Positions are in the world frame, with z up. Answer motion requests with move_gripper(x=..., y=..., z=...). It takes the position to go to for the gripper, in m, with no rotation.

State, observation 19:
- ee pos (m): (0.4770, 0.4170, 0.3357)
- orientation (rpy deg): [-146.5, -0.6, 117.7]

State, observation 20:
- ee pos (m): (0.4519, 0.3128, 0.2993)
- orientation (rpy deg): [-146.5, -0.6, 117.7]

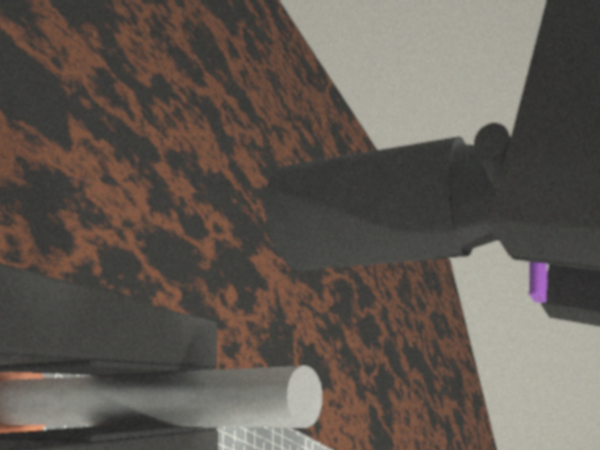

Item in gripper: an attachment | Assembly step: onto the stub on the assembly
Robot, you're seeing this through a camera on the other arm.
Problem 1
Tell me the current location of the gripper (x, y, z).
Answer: (0.4519, 0.3128, 0.2993)
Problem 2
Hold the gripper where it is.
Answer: move_gripper(x=0.4519, y=0.3128, z=0.2993)
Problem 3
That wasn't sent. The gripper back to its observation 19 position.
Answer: move_gripper(x=0.4770, y=0.4170, z=0.3357)
